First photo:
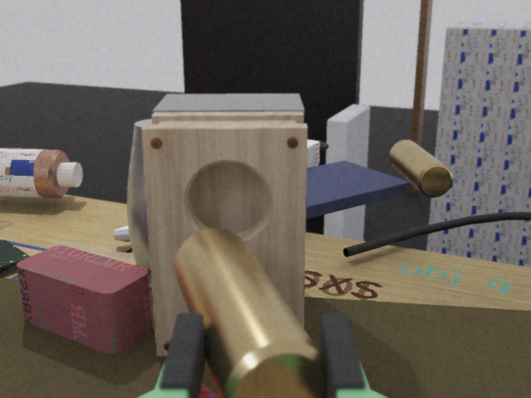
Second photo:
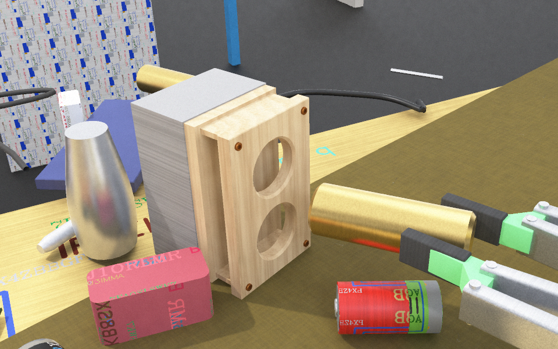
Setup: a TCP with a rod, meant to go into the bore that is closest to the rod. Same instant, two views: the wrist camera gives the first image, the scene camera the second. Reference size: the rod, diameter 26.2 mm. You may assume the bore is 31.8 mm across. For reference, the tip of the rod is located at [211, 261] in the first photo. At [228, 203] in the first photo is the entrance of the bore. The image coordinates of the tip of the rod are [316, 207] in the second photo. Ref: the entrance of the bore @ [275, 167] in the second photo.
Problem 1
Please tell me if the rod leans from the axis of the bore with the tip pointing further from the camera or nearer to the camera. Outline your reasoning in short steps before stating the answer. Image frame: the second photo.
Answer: If it were straight, the rod would be seen about 59° from end-on
It's seen about 73° from end-on
Its tail end leans 73 - 59 = 14° further from the camera, so its tip points nearer to the camera
So: Nearer
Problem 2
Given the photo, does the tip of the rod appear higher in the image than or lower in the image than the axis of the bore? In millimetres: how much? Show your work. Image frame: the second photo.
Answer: Tip at [316, 207], bore at [275, 167]
Gap along the axis ≈ 30.3 mm
Pushed straight in, it lands at [270, 188]
Its miss has a component of 21.1 px toward the bottom of the picture
Scale that way ≈ 1.91 px/mm
Offset = 21.1 / 1.91 = 11.0 mm
So: Lower, 11.0 mm
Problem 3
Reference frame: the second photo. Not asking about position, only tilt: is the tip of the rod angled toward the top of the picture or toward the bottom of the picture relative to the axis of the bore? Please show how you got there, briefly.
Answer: Tip at [316, 207]
50 mm back along its center line: [415, 228]
If it were straight, that would be at [403, 244]
The difference has a component of 18.9 px toward the top of the picture
At about 2.16 px/mm, that's 18.9 / 2.16 = 8.7 mm
Its tail end leans asin(8.7 / 50) = 10° that way, so its tip points toward the bottom of the picture
So: Down
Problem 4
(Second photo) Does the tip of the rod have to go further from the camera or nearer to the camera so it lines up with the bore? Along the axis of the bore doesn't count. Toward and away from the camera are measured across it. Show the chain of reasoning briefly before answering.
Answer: The second photo: tip at [316, 207], bore at [275, 167]
The first photo: tip at [211, 261], bore at [228, 203]
Let g be the gap along the axis, d the offset away from the second photo's camera, and s the offset downward in the second photo
s ≈ 11.0 mm
In the second photo it looks 26.3 mm out along the axis: 0.81 g + 0.58 d - 0.01 s = 26.3
In the first photo it looks -2.6 mm across the axis (right is positive): 0.88 d - 0.48 s = -2.6
Solving: g = 30.4 mm, d = 3.0 mm
So: Nearer
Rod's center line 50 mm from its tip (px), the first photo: [250, 337]
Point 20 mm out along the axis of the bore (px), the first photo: [225, 222]
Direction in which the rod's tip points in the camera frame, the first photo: [-0.28, -0.31, 0.91]
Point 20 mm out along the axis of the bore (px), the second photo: [305, 179]
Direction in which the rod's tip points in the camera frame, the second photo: [-0.92, -0.18, 0.36]
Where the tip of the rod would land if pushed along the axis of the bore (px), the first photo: [217, 228]
